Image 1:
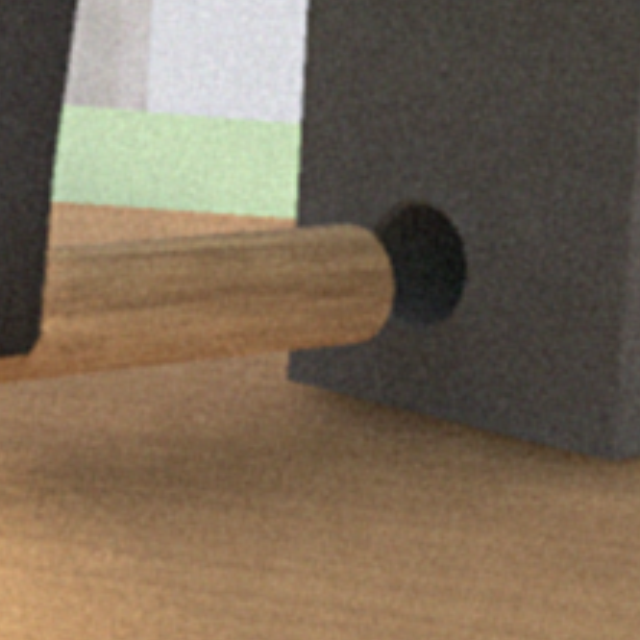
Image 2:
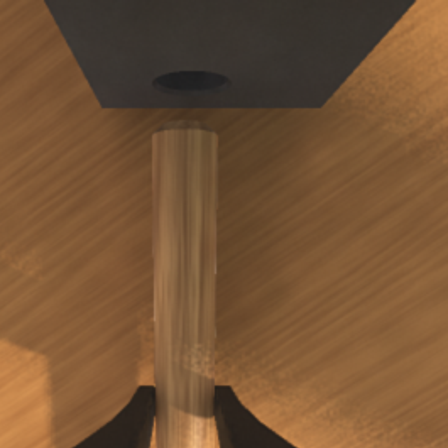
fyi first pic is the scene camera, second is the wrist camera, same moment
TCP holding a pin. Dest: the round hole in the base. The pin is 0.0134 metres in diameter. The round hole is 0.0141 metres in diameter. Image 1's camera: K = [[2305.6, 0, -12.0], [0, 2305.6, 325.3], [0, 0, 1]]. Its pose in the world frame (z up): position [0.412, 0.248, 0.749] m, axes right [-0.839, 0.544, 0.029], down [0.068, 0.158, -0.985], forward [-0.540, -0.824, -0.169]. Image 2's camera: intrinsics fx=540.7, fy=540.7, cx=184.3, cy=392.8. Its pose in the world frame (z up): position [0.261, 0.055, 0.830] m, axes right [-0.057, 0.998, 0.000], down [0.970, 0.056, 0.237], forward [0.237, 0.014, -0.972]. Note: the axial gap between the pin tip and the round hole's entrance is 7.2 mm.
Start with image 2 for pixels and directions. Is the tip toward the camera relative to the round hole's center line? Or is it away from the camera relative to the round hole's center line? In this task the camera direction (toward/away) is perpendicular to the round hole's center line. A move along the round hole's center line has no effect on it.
Away
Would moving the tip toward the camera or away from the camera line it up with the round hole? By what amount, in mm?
Toward, 1.6 mm
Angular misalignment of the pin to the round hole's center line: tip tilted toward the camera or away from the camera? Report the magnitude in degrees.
0°
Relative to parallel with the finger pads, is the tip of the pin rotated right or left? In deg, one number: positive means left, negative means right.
0
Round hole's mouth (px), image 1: (416, 266)
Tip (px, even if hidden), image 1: (362, 282)
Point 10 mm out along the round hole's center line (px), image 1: (354, 271)
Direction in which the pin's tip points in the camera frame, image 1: [0.81, -0.08, 0.59]
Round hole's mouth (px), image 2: (191, 84)
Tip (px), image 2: (184, 126)
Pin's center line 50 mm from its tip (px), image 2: (184, 368)
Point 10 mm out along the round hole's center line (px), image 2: (191, 139)
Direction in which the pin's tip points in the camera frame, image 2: [0.00, -0.97, -0.24]
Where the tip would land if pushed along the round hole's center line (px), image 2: (184, 86)
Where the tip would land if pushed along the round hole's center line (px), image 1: (406, 278)
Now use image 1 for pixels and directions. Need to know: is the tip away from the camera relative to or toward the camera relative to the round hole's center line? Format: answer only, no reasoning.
Away
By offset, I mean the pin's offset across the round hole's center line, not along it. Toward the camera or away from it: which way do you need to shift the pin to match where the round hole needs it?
Toward
